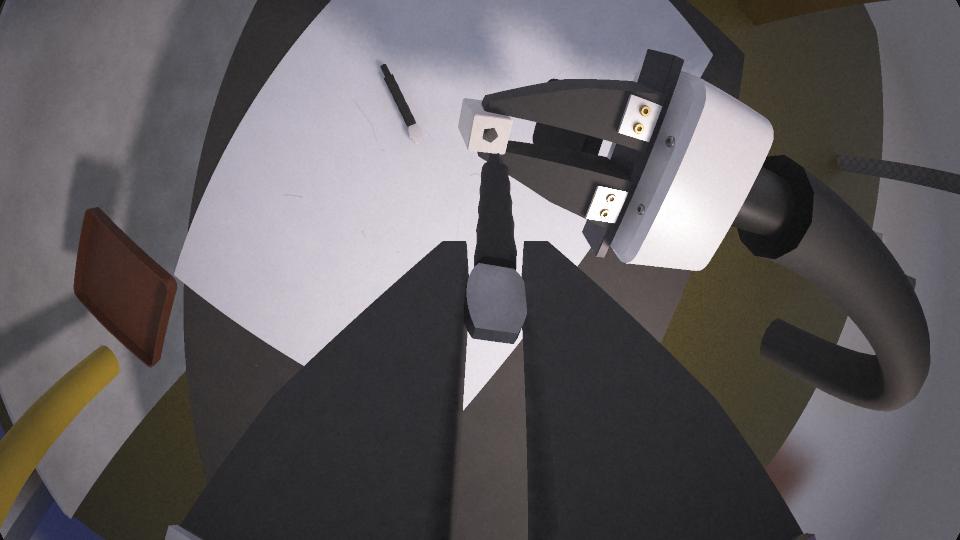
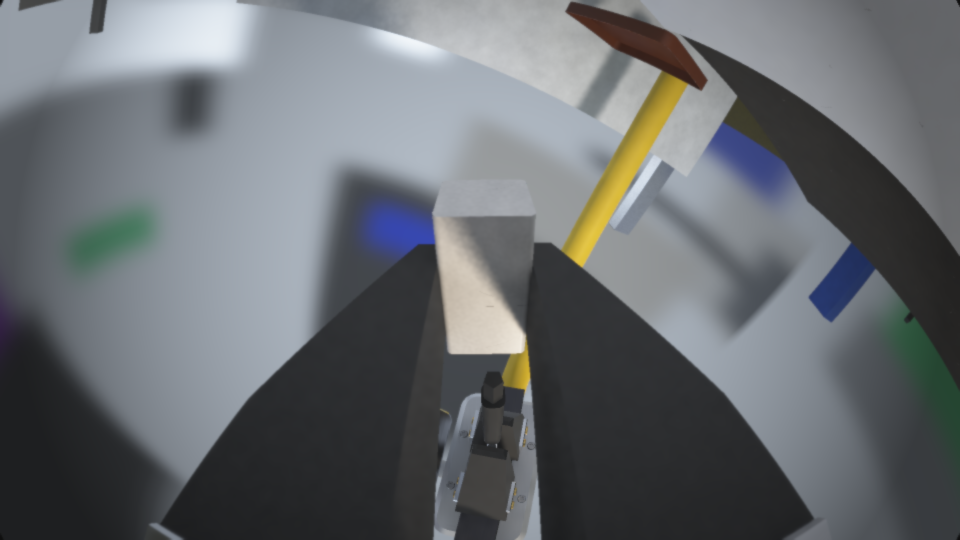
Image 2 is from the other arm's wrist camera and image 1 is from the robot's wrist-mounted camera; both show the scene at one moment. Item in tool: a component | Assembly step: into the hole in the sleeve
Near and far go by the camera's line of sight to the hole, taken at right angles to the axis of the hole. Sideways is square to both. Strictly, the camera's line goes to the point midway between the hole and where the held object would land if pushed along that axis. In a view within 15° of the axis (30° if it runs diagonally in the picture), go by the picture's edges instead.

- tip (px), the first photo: (494, 159)
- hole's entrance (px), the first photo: (490, 135)
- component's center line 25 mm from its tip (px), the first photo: (495, 193)
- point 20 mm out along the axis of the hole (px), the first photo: (502, 154)
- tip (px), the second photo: (493, 379)
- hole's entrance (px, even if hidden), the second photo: (485, 327)
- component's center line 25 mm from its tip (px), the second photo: (492, 410)
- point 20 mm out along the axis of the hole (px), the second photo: (486, 384)
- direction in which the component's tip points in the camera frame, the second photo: [-0.02, -0.68, -0.73]
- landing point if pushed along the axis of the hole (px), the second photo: (494, 319)
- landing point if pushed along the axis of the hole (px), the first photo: (482, 138)
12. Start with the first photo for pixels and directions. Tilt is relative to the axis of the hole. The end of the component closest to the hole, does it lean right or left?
It leans right.
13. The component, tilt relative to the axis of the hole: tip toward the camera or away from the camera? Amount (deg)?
away, 8°
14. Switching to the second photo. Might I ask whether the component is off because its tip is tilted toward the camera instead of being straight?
Yes
